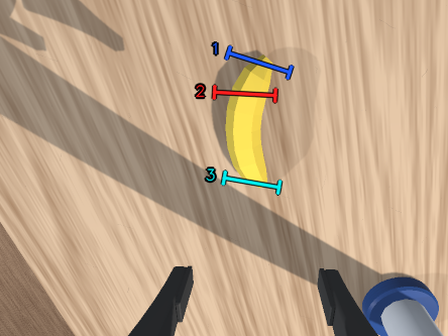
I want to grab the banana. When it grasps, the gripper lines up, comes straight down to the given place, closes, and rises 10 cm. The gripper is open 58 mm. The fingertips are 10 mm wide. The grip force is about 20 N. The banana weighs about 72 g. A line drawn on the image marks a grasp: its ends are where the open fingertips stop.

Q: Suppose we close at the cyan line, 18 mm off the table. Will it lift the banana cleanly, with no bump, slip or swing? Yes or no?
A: No
